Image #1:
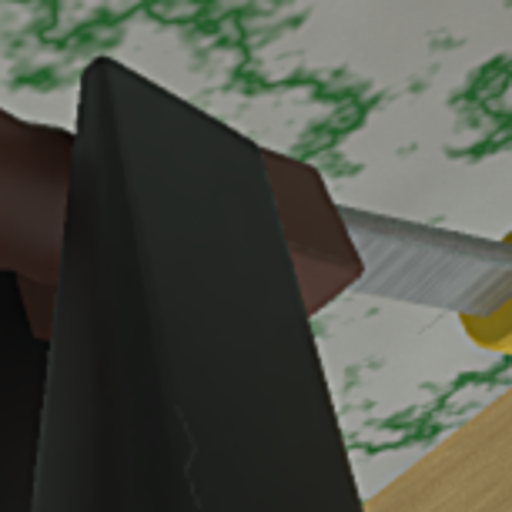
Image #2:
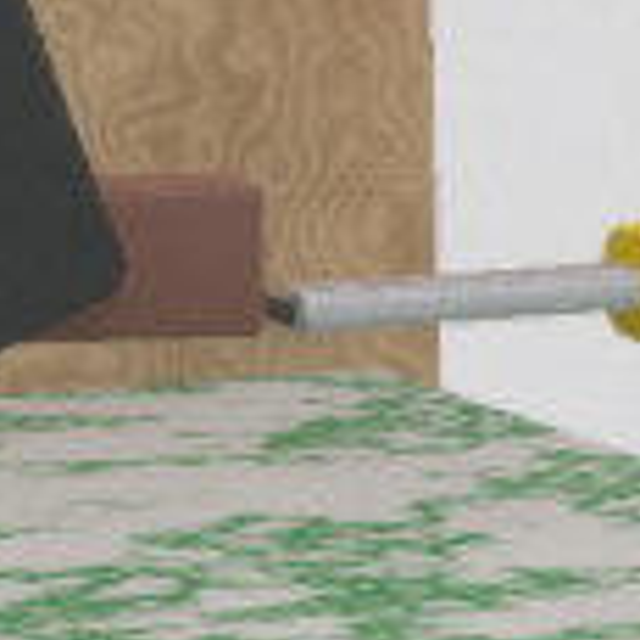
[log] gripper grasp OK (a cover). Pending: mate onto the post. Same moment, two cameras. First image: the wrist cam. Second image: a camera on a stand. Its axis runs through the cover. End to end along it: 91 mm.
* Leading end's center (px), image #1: x=271, y=275
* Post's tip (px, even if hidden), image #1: x=277, y=235
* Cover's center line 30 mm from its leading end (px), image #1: x=27, y=200
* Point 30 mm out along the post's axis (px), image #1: x=16, y=180
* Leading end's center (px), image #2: x=244, y=251
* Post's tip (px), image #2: x=279, y=310
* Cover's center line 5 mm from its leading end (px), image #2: x=187, y=253
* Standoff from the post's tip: 0.0031 m
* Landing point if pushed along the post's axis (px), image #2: x=278, y=249
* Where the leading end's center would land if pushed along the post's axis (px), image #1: x=296, y=279
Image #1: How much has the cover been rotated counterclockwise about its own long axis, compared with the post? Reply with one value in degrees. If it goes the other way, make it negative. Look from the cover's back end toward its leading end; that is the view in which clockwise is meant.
0
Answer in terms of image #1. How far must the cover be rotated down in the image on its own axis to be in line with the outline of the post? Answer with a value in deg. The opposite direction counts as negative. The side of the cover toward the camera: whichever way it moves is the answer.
0
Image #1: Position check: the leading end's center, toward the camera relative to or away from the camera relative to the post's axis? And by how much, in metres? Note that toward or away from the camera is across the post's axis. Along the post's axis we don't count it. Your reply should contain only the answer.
Toward, 0.0037 m
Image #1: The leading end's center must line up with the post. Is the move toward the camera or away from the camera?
Away
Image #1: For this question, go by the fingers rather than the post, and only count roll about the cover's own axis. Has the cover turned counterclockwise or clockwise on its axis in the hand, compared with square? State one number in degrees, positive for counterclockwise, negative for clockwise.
0
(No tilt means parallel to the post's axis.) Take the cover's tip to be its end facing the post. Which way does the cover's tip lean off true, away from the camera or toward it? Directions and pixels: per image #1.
Away
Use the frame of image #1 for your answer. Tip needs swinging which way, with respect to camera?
Toward the camera.
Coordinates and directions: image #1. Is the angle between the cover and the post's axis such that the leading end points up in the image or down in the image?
Down
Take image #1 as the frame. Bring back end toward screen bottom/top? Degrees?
Toward screen bottom, 4°
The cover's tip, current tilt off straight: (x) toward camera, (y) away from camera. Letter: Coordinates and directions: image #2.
x
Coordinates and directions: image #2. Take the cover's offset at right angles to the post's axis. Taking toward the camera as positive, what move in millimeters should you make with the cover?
-0.7 mm
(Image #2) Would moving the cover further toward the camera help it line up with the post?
No
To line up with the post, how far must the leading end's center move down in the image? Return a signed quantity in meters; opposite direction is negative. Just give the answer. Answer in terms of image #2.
0.0053
